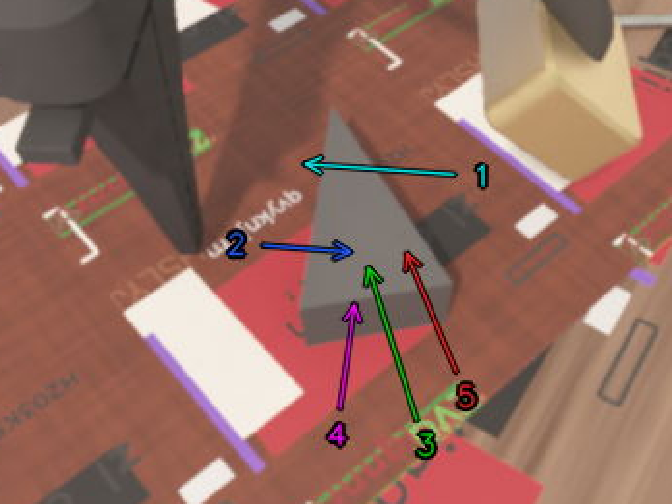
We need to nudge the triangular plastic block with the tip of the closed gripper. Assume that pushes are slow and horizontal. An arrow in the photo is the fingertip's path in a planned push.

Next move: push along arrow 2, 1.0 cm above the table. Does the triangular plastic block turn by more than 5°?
No.

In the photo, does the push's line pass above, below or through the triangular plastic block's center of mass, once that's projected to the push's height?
Through it

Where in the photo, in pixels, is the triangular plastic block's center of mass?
(360, 247)

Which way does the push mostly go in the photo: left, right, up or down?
right

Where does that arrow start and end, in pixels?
From (262, 245) to (350, 251)
